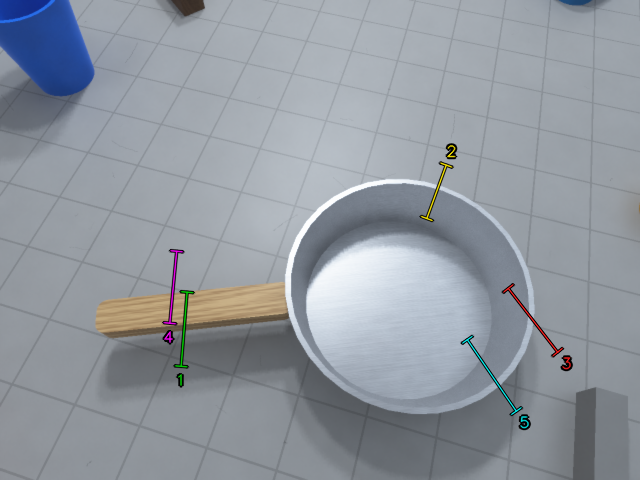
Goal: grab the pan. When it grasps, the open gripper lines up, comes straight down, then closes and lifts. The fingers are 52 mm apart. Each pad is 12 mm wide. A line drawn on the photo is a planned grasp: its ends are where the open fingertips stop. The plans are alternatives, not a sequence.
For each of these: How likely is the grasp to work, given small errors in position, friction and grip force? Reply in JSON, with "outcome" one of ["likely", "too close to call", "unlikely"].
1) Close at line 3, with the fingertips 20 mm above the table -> {"outcome": "unlikely"}
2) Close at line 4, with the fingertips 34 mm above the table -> {"outcome": "unlikely"}
